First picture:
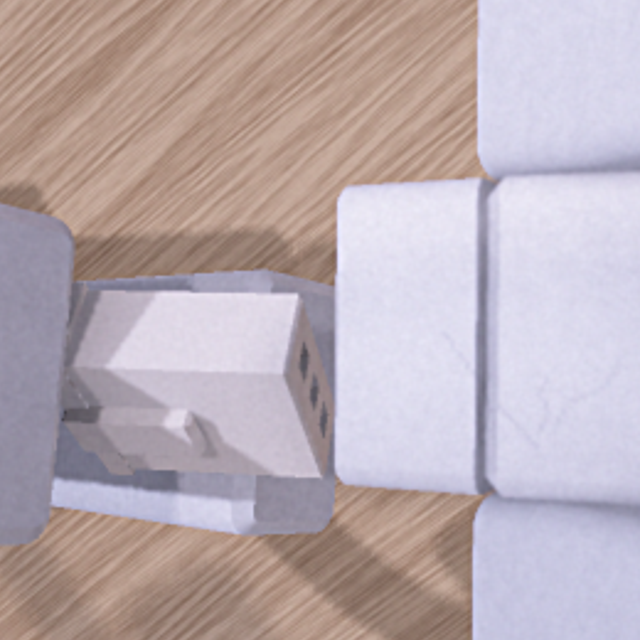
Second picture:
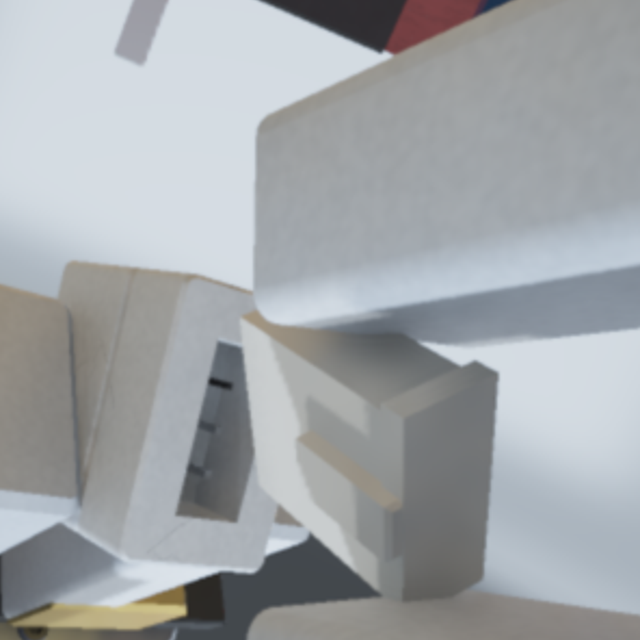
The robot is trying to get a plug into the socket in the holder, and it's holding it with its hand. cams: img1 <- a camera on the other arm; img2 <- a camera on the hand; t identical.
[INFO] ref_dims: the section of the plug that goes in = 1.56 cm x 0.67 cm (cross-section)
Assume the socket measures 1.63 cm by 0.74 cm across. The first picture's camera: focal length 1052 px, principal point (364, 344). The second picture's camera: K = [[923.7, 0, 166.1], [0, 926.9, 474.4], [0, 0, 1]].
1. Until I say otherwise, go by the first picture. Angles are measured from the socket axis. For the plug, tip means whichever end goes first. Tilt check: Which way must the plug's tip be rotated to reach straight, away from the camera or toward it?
The tip must be rotated 15° toward the camera.

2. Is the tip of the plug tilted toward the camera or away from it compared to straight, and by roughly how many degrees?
Away from the camera, 15°

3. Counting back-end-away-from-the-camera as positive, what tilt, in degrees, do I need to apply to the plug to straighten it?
15 degrees

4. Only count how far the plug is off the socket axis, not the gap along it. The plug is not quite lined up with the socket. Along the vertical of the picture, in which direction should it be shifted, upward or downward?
Upward

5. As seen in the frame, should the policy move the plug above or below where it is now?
Above

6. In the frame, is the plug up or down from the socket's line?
It's down from the line in the frame.

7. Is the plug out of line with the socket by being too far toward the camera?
No

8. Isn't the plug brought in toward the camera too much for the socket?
No
